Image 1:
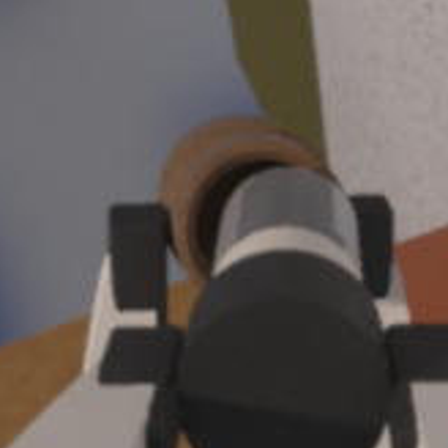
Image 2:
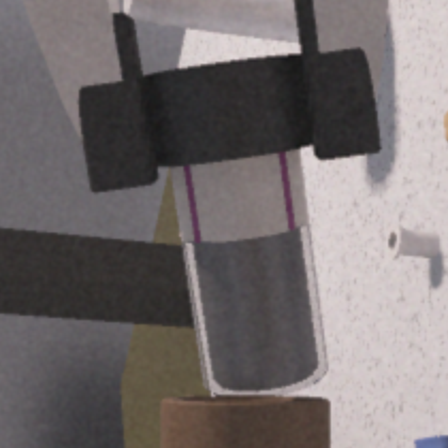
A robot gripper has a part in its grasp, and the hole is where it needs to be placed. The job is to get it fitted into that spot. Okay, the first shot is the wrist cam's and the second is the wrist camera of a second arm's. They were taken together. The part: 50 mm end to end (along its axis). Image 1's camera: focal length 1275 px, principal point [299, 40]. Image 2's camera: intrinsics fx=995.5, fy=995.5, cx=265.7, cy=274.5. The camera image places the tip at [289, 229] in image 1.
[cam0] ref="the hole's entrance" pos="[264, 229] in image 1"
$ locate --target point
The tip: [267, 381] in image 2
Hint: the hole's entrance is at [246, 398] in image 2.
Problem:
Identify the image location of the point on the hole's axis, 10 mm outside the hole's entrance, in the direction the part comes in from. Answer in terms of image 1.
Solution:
[272, 238]
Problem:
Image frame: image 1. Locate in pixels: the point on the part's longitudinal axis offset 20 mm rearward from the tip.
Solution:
[287, 285]
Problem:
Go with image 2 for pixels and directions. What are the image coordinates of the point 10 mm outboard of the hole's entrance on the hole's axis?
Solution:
[246, 335]
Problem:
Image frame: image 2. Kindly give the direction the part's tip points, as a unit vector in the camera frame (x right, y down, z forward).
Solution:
[0.14, 0.98, 0.17]
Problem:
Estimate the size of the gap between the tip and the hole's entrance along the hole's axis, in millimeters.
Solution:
3
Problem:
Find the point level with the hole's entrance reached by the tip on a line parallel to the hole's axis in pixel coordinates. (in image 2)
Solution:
[267, 398]
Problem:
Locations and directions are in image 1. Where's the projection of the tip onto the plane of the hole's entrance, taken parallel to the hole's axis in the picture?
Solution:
[286, 226]
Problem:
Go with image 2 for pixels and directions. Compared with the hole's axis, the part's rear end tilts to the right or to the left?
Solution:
left
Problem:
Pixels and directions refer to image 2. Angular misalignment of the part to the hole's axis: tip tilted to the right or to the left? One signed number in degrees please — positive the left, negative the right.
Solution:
-8.1
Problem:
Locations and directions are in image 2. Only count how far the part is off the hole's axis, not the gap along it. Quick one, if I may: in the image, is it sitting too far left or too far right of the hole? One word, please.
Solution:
right
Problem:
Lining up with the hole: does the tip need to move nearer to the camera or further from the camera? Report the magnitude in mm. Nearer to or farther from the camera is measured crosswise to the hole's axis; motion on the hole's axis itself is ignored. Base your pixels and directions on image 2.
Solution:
0 mm
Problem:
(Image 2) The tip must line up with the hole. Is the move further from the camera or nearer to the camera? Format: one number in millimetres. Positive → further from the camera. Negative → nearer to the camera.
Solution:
0
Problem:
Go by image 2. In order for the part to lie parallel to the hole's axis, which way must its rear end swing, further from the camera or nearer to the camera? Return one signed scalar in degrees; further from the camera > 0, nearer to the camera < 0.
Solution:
14.1
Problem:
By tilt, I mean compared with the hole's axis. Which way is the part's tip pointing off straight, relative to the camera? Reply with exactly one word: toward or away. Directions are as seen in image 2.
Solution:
away
